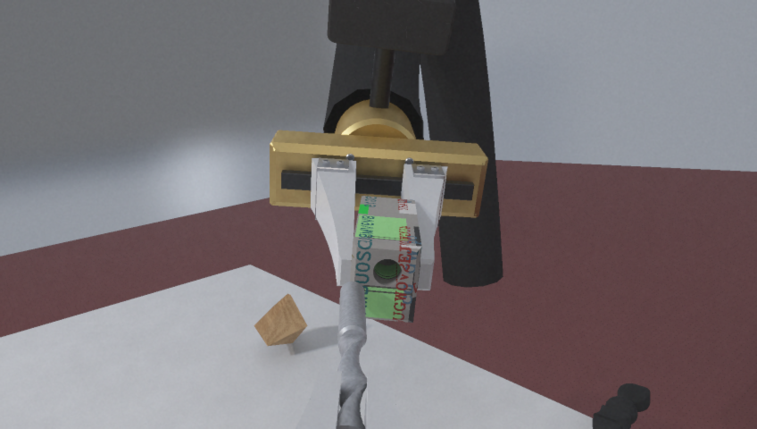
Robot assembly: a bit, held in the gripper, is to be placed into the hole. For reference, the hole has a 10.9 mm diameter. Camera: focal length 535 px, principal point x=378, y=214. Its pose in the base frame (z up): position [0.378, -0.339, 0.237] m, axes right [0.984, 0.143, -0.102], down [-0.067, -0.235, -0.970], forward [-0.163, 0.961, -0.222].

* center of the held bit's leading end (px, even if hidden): x=352, y=291
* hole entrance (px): x=387, y=272
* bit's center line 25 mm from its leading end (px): x=352, y=323
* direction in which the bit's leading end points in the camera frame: [-0.05, -0.29, 0.95]
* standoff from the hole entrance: 2.8 mm
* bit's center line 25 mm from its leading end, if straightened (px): x=347, y=324

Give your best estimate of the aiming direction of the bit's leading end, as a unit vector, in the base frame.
[-0.18, 0.98, 0.08]

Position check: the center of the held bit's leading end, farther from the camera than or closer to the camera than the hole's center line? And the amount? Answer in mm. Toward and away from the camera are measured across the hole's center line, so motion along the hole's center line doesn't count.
7.8 mm farther

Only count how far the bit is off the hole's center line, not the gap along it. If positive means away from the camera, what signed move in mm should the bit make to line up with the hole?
-7.8 mm

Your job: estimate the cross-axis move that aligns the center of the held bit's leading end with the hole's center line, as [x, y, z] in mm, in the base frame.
[13.8, 1.2, 5.2]

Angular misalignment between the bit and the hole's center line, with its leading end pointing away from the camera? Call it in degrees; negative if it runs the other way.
+1

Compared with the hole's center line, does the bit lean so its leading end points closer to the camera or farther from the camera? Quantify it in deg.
1° farther

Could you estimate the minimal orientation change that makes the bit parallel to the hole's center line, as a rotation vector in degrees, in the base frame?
[0, 0, -4]

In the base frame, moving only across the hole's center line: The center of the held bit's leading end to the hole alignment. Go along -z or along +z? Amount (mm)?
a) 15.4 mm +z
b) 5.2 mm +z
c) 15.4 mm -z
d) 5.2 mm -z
b

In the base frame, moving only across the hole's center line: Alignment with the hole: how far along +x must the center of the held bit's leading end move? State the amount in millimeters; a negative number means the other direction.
+13.8
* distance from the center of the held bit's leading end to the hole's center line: 14.8 mm
